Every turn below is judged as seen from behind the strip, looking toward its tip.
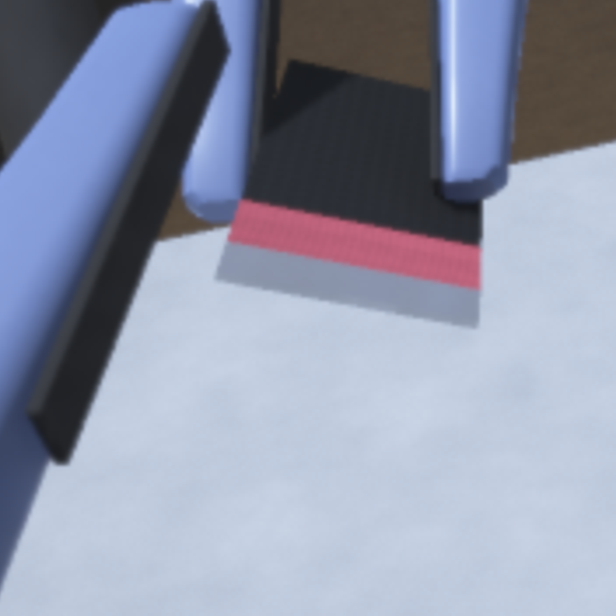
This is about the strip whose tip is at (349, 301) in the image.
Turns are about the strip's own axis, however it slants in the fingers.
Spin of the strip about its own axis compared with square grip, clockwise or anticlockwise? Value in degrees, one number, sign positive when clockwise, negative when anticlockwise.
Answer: -19

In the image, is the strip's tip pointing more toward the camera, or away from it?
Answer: Toward

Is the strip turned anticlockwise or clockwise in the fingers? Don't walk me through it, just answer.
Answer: Anticlockwise
